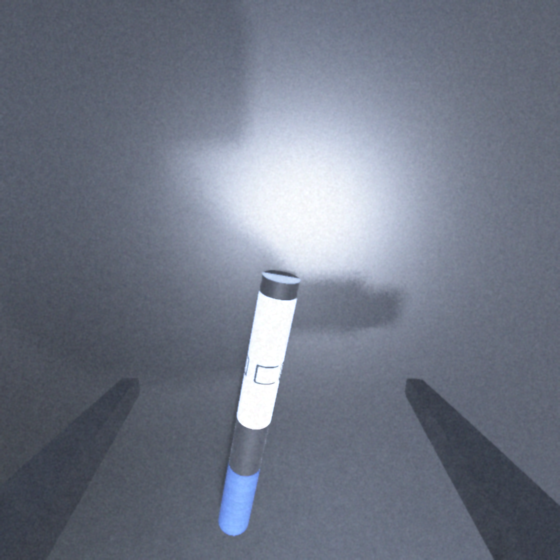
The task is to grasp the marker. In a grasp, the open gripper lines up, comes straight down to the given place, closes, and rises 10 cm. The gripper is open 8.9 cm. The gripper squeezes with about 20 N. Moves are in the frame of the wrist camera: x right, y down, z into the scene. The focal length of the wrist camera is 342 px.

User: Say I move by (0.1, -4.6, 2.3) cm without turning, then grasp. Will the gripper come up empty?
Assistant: Yes

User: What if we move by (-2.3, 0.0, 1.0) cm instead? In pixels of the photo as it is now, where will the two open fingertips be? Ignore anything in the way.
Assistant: (85, 376) and (331, 376)

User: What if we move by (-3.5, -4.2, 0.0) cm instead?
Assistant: (35, 258) and (303, 261)
